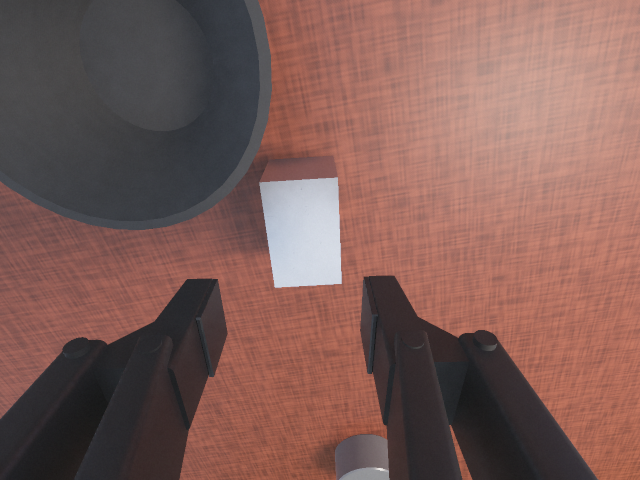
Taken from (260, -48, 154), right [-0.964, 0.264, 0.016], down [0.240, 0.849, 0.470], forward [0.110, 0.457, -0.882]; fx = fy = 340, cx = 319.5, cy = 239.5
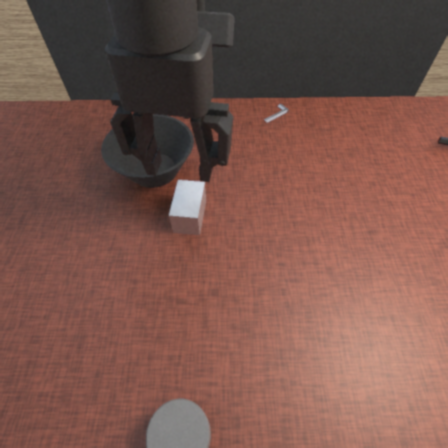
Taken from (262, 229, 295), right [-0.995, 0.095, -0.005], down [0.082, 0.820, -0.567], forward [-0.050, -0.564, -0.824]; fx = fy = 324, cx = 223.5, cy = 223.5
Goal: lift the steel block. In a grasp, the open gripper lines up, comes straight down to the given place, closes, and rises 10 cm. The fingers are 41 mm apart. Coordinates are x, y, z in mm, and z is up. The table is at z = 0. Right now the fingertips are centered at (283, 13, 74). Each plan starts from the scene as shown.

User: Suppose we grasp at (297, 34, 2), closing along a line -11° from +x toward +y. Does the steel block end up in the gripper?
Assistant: No.

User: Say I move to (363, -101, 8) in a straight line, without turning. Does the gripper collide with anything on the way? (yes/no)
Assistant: yes

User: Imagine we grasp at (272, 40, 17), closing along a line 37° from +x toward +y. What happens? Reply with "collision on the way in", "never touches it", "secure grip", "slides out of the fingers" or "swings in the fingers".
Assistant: slides out of the fingers

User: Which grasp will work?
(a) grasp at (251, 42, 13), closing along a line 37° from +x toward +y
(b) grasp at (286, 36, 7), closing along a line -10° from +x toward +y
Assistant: (b)

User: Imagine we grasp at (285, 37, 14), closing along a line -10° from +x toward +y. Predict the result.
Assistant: It's held firmly, and lifts cleanly.

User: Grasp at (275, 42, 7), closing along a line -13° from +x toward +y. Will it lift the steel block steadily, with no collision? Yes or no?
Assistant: No

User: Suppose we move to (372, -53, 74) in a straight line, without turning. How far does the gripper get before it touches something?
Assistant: All the way

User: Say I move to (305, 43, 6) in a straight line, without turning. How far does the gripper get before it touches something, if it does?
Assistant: About 48 mm

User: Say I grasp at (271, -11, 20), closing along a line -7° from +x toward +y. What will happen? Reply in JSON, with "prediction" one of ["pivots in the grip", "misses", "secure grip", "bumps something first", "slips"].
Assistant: {"prediction": "bumps something first"}

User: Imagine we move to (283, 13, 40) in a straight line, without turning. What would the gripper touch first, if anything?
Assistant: Nothing

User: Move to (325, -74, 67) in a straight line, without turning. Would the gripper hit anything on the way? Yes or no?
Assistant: No
